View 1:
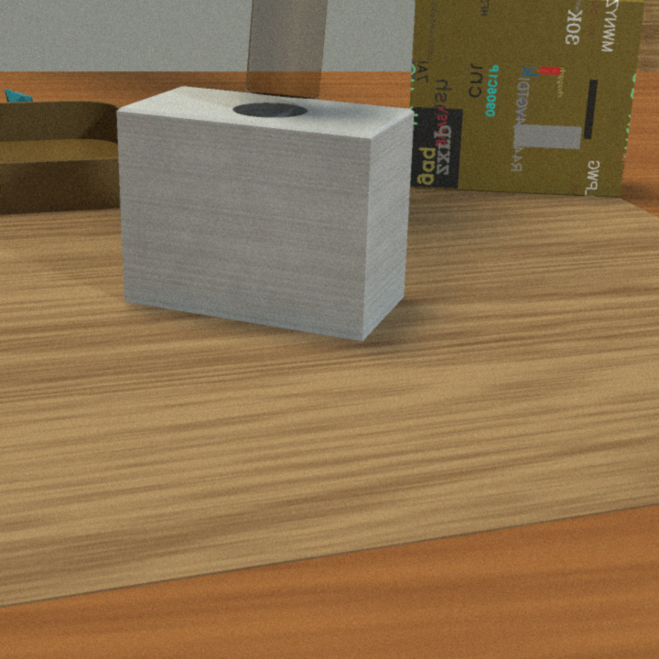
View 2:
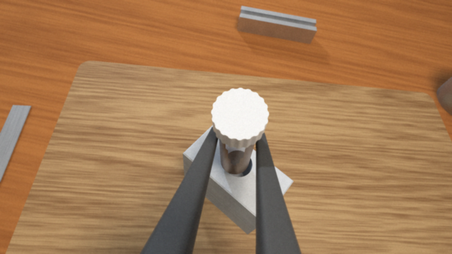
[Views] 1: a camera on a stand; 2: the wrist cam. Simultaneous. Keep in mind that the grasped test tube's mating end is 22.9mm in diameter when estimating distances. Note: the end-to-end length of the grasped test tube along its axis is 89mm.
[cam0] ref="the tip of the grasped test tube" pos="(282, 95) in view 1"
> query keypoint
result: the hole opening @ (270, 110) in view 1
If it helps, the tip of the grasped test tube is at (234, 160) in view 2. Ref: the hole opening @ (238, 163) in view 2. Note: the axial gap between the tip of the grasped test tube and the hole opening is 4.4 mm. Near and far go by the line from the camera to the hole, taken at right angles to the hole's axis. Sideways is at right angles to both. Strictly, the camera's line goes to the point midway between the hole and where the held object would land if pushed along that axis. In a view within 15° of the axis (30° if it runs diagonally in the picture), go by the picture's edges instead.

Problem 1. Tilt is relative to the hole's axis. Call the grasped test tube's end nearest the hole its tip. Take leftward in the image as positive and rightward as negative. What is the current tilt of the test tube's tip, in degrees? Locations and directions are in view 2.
-4°
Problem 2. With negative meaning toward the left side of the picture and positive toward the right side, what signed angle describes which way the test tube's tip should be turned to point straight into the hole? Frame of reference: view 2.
-4°
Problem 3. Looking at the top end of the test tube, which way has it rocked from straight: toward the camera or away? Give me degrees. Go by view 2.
Toward the camera, 9°
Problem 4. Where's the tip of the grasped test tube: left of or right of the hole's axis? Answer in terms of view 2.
Left
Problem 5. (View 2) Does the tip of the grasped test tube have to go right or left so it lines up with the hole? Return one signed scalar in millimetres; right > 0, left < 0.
4
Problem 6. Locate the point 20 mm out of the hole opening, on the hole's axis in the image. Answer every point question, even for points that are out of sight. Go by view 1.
(270, 44)
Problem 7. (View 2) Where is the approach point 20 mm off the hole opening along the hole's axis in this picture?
(242, 153)
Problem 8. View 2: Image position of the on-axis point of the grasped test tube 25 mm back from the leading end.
(235, 151)
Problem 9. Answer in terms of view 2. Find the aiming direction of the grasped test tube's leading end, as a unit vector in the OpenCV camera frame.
[0.00, 0.38, 0.92]
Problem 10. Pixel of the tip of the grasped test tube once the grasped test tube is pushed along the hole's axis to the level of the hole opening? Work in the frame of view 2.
(233, 162)
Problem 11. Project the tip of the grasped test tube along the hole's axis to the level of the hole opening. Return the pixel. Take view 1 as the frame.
(281, 109)
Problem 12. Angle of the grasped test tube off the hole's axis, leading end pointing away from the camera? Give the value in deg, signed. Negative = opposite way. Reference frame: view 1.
-8
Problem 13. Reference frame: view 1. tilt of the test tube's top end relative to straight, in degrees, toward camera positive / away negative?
-8°
